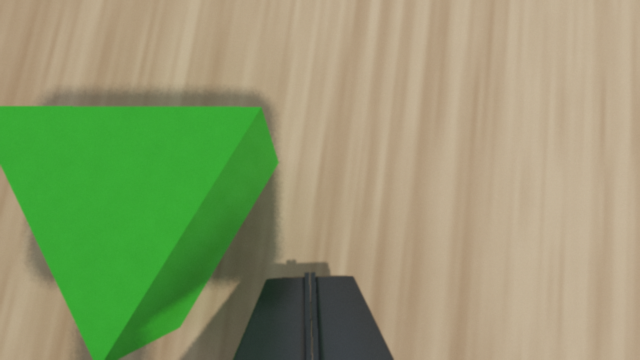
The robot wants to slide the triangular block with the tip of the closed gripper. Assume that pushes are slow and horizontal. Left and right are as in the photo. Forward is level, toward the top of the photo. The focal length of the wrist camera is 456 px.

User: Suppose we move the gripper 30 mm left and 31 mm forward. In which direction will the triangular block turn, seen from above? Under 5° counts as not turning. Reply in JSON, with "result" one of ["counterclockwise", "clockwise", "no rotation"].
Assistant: {"result": "counterclockwise"}

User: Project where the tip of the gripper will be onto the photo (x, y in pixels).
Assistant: [172, 147]

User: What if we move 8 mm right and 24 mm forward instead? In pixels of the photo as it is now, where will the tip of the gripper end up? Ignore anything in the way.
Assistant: [349, 176]
